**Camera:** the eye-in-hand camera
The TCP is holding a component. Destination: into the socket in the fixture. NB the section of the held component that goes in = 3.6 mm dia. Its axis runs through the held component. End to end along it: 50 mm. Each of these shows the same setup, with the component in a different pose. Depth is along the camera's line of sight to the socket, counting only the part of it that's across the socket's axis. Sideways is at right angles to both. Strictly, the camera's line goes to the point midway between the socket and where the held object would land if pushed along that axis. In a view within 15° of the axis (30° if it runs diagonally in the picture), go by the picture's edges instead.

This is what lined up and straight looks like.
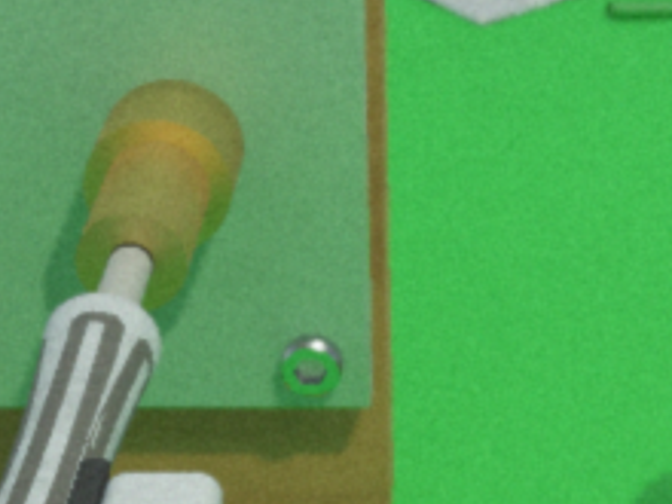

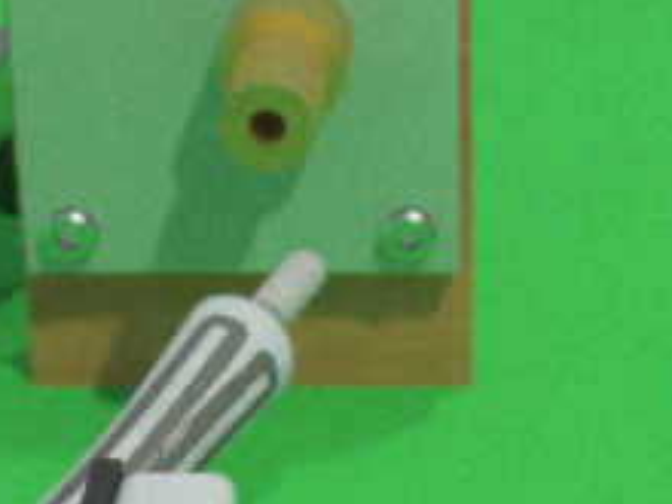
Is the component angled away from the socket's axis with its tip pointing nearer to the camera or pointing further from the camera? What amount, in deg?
Nearer, 6 degrees

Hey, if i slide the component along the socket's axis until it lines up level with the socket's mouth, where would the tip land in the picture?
(335, 112)

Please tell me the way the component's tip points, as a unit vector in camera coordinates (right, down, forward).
[0.33, -0.30, 0.90]

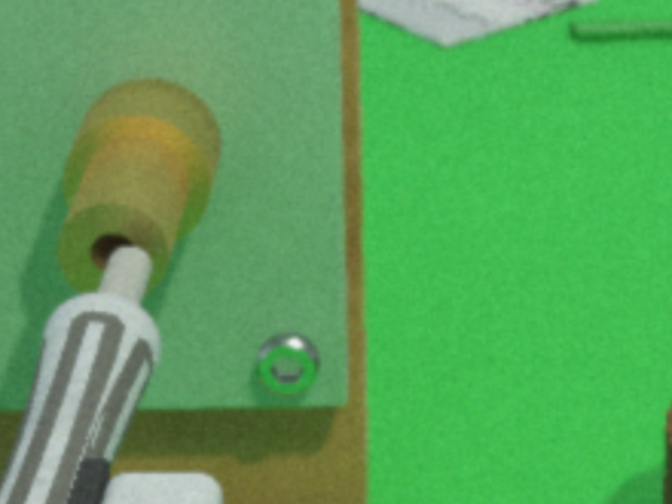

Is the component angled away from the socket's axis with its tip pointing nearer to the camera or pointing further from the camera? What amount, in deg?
Nearer, 2 degrees

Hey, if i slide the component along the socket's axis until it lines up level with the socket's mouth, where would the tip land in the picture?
(134, 253)

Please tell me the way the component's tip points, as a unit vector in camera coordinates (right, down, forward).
[0.00, -0.29, 0.96]

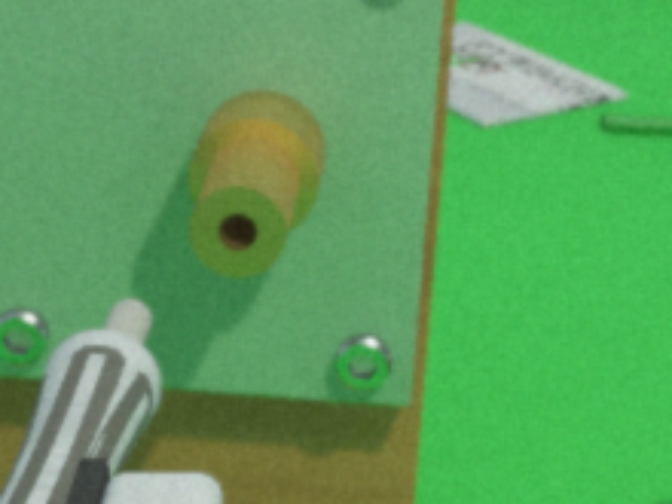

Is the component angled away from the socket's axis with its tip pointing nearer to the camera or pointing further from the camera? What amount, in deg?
Further, 1 degree

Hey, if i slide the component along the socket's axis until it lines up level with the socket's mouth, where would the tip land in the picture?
(175, 206)

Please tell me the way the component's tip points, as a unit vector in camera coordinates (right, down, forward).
[0.00, -0.17, 0.99]

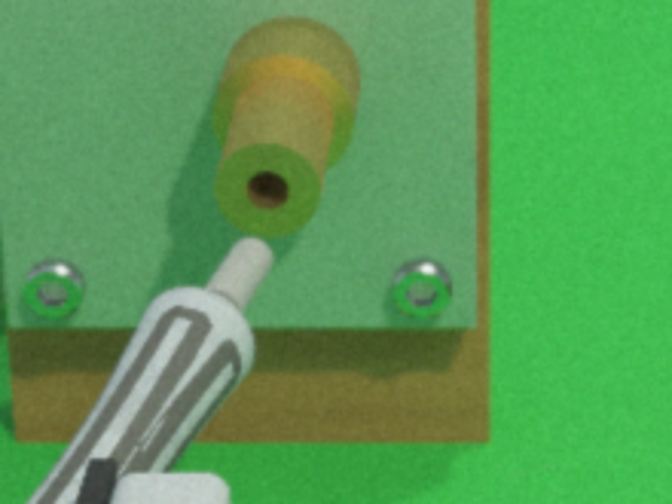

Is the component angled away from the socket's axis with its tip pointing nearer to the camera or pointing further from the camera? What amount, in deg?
Nearer, 3 degrees

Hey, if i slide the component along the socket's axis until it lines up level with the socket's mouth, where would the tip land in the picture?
(267, 190)

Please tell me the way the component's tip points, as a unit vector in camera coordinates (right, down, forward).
[0.22, -0.32, 0.92]

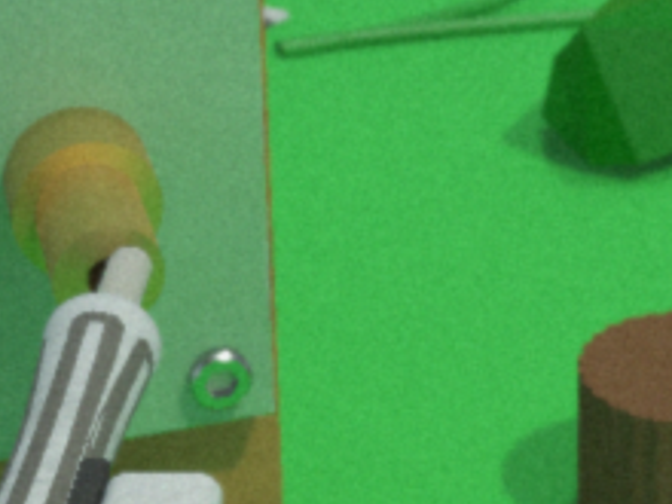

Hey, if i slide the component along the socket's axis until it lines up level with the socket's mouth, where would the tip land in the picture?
(129, 261)

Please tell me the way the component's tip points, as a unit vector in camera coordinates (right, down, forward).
[0.00, -0.29, 0.96]

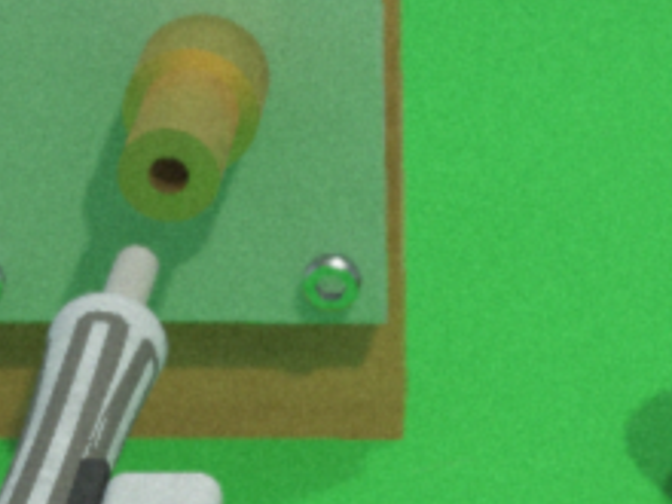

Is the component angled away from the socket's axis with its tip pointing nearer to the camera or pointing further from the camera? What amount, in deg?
0 degrees

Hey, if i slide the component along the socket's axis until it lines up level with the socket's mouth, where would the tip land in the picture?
(168, 175)

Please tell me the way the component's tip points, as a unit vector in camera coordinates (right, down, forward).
[0.01, -0.29, 0.96]

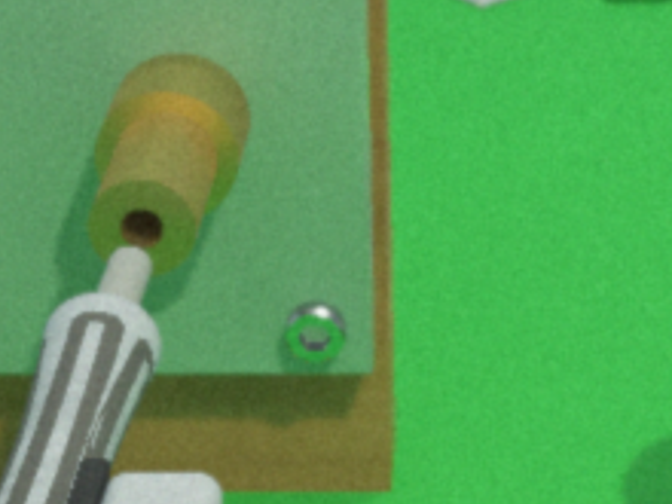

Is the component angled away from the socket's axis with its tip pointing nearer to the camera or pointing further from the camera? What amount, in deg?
0 degrees

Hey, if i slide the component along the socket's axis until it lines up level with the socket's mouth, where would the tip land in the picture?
(143, 229)

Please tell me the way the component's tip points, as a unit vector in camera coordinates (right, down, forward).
[0.00, -0.29, 0.96]
